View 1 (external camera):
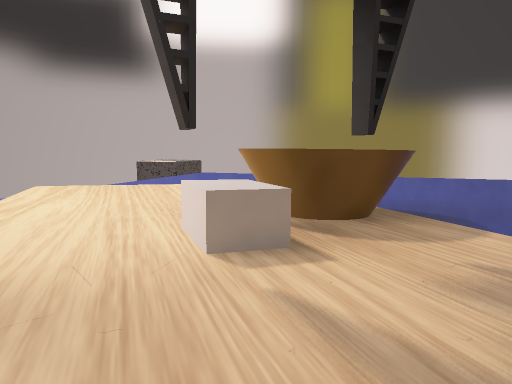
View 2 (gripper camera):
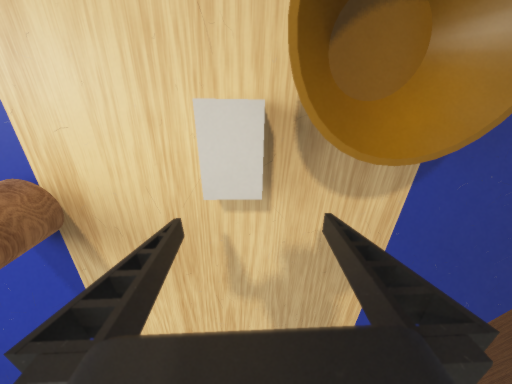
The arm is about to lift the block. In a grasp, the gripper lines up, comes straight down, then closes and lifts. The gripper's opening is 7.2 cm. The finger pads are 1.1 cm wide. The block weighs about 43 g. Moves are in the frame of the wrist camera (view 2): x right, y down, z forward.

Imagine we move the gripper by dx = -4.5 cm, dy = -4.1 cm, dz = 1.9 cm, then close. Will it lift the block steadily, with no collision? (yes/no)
no

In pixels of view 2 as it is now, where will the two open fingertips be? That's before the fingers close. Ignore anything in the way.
(120, 153) and (239, 150)

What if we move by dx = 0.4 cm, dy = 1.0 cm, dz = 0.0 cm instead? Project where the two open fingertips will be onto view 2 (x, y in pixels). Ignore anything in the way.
(189, 246) and (330, 241)

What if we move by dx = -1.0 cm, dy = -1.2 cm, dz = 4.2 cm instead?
(190, 200) and (289, 196)

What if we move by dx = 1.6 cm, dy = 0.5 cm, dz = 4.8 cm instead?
(227, 222) and (322, 218)
